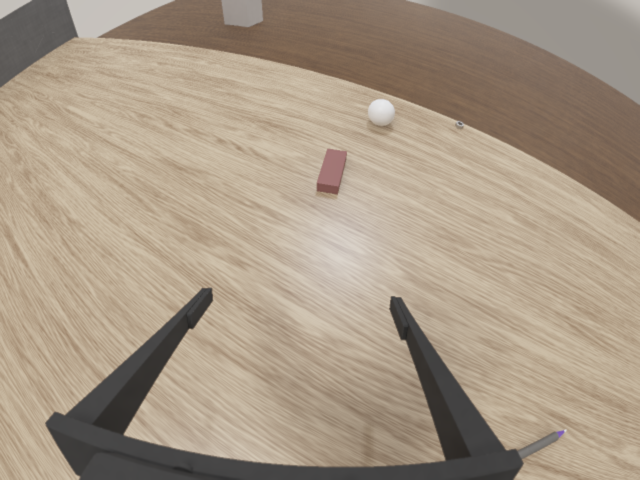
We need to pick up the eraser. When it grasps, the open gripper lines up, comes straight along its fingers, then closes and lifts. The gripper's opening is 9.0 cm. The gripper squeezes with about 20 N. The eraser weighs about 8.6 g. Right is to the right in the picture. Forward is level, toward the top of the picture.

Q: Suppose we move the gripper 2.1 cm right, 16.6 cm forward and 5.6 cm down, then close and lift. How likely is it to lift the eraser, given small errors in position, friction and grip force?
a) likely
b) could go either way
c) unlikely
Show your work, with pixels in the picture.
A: Open fingertips: (283, 157) and (378, 161)
Their height above the table: 1.6 cm
Way in: clear.
Between the pads: nothing. They close 0.3 cm to the side of it.
Answer: c

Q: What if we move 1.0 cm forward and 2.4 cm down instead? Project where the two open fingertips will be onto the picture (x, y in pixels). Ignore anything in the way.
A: (226, 295) and (379, 302)

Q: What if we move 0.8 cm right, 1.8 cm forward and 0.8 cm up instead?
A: (228, 256) and (403, 263)

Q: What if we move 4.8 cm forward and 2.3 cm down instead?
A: (234, 241) and (374, 246)

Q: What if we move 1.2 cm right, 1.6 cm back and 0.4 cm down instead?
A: (232, 327) and (413, 334)
